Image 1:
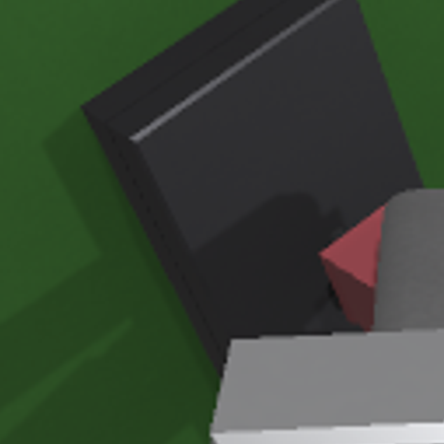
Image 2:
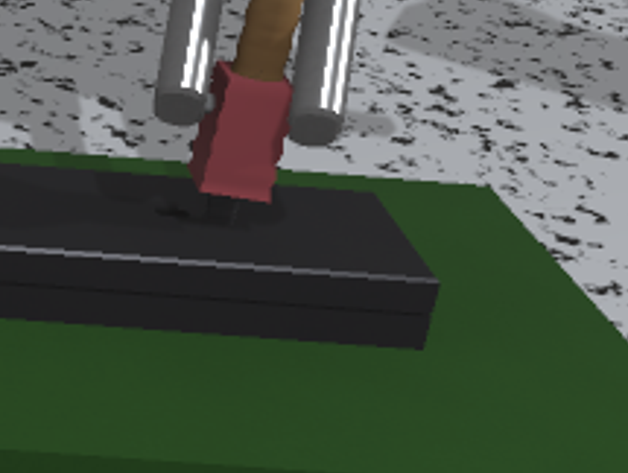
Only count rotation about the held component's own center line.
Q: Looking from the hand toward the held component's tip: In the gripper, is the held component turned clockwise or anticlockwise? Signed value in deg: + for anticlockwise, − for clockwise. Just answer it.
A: 13
